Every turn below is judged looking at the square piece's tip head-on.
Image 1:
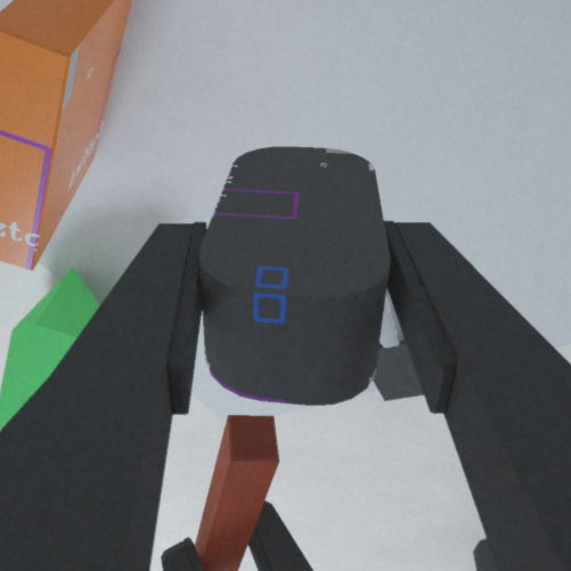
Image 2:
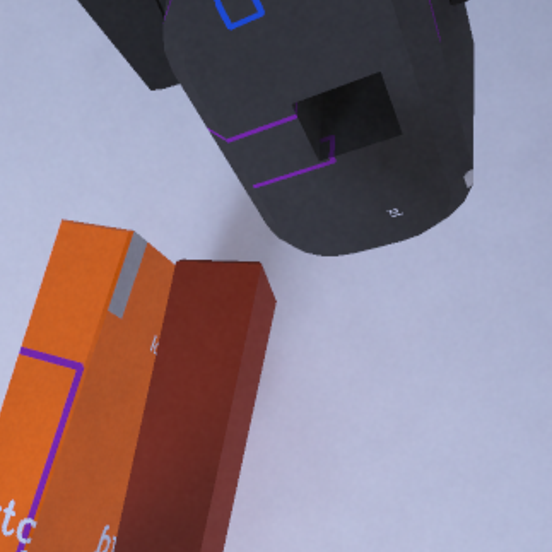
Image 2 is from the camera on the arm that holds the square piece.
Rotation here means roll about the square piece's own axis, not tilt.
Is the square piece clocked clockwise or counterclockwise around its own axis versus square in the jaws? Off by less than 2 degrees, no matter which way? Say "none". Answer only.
clockwise
